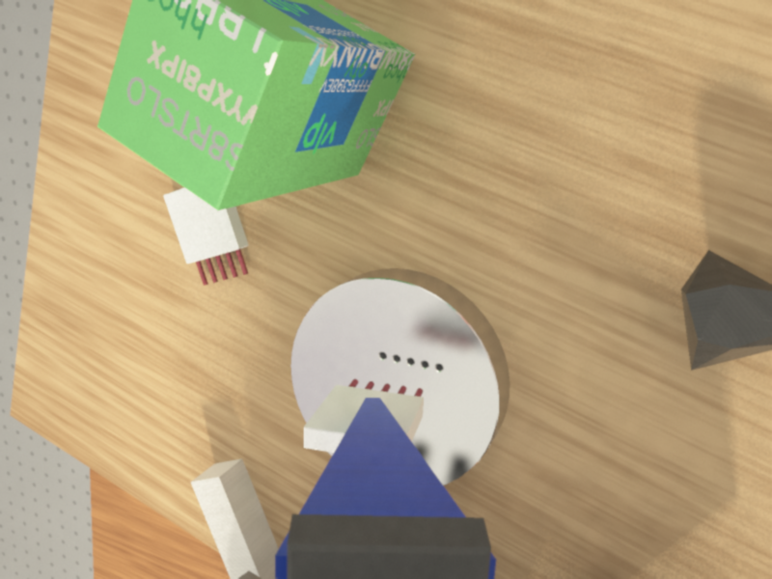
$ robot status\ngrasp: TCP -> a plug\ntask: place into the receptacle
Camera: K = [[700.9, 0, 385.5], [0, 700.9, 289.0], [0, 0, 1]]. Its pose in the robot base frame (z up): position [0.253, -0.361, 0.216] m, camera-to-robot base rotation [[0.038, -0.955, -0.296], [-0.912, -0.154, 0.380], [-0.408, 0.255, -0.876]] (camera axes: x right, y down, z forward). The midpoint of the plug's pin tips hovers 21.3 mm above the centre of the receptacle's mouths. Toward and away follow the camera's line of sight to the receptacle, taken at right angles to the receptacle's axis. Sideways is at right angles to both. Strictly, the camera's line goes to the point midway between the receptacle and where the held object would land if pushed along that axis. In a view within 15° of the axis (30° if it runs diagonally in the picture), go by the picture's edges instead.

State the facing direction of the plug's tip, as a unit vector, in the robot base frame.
[0.00, 0.18, -0.98]
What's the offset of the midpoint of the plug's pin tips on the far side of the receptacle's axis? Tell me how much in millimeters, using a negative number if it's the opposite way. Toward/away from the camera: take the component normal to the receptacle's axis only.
-0.8
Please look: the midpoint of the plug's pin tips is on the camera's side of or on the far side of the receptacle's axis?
camera's side
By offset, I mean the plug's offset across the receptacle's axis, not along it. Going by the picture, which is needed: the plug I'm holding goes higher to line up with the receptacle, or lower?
higher
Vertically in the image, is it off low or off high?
Low
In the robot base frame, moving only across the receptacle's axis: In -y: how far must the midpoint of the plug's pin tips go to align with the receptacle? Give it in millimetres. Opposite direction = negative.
-1.1
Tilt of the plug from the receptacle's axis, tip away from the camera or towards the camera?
away
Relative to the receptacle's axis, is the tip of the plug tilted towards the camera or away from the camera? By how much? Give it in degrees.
7° away
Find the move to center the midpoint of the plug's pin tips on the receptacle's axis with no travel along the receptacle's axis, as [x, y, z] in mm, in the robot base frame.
[-0.1, 1.1, 0.0]
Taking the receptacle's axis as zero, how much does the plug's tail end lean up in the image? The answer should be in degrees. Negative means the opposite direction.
-8
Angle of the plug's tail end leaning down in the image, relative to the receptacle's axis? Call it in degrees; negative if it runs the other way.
+8
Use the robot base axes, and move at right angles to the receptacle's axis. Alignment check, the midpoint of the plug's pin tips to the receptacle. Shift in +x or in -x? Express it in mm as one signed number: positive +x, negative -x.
-0.1
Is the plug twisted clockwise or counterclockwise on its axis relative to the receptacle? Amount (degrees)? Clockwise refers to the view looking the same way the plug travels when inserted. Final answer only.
0°
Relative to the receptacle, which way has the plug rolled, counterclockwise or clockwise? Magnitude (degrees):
0°
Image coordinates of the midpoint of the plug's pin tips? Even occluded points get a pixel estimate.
(387, 386)
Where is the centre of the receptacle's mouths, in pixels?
(410, 361)
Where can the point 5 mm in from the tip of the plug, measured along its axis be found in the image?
(383, 393)
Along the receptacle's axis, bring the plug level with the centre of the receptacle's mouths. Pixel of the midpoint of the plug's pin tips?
(413, 362)
